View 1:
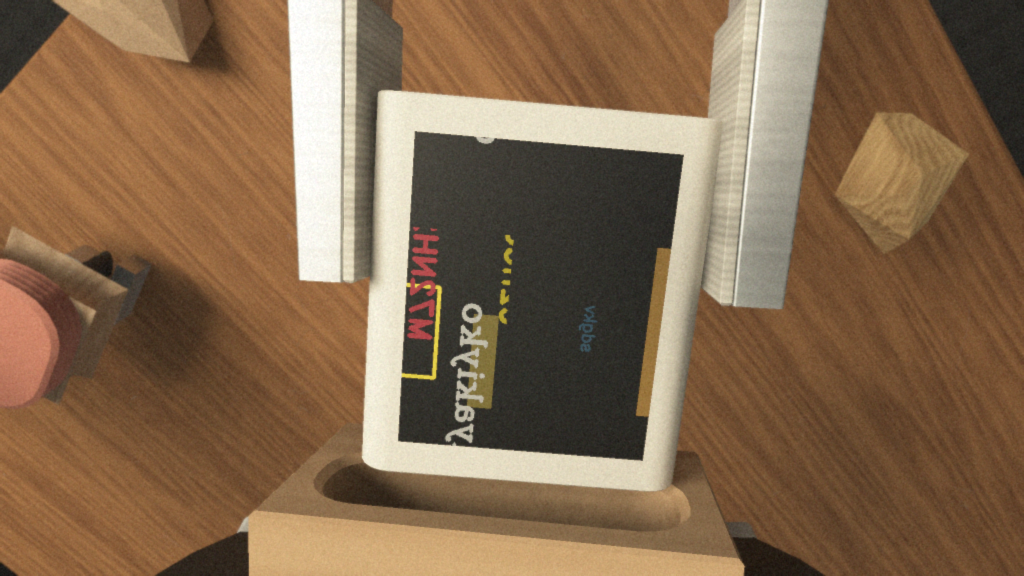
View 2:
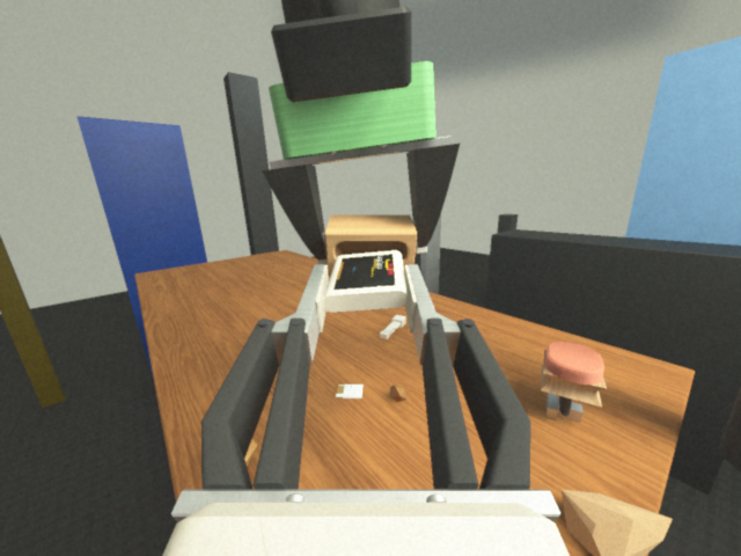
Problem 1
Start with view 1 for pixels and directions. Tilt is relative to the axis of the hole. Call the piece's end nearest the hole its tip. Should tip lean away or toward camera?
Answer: toward

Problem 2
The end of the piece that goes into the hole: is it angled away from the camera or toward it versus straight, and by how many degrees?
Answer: Away from the camera, 3.3°

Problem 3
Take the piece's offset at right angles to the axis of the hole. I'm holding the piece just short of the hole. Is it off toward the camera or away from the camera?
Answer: It's off away from the camera.

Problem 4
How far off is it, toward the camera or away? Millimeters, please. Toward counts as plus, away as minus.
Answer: -5.6 mm

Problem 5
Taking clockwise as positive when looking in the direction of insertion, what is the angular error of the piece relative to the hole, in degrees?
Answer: -6.7°

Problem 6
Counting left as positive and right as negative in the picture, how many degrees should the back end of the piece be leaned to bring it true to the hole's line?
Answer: 2.4°

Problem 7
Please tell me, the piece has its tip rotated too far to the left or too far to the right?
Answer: Too far to the left.

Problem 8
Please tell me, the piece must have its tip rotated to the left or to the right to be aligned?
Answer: To the right.

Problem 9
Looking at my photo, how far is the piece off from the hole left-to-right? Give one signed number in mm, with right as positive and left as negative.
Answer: +2.6 mm

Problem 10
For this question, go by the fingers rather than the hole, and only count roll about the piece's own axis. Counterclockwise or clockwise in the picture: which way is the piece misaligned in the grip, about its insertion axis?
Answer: counterclockwise
